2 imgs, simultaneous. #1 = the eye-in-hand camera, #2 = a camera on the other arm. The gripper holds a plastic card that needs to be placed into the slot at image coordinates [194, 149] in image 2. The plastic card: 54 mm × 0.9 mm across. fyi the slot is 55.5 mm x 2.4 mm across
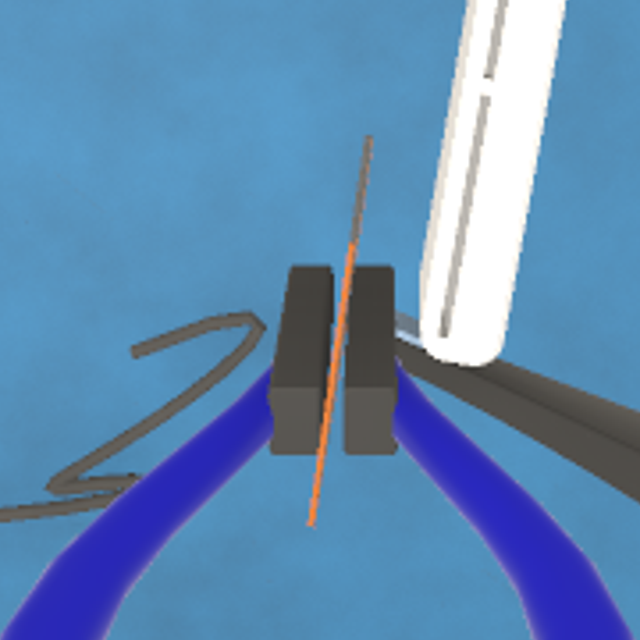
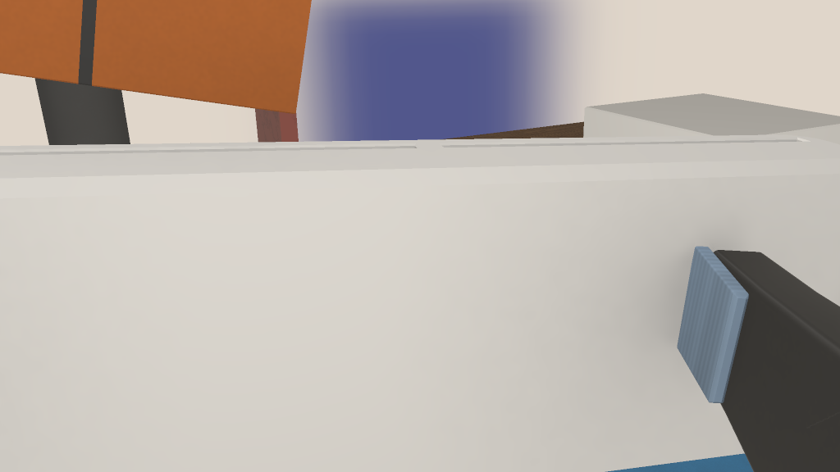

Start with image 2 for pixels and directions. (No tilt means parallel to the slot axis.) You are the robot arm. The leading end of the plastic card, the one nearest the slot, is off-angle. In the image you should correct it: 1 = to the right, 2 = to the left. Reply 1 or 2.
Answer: 1
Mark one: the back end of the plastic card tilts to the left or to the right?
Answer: right
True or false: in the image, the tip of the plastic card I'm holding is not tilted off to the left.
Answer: False
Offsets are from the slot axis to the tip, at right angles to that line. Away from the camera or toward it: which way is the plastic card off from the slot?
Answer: away
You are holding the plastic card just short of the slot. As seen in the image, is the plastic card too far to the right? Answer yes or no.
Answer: No
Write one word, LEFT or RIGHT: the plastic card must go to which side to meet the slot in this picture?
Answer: RIGHT
